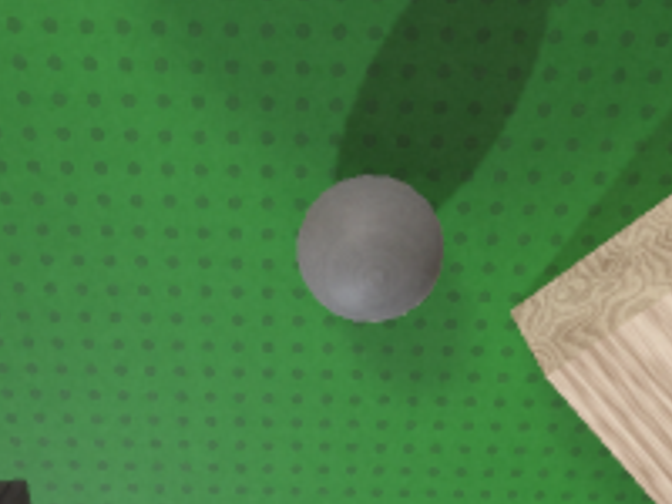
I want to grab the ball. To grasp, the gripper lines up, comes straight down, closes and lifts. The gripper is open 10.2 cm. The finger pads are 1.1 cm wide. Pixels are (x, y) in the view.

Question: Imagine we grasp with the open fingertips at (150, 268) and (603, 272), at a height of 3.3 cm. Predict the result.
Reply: It slips out of the fingers as they lift.
